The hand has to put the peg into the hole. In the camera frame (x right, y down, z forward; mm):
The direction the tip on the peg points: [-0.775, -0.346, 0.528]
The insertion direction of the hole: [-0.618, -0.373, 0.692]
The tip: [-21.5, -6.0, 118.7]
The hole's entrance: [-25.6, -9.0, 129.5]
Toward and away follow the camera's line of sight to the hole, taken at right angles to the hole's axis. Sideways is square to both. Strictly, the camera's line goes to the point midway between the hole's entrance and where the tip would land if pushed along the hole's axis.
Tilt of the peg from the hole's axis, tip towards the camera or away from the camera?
towards

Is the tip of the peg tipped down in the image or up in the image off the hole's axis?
down

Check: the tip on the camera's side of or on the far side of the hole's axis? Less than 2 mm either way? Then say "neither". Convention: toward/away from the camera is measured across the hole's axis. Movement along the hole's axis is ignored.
camera's side
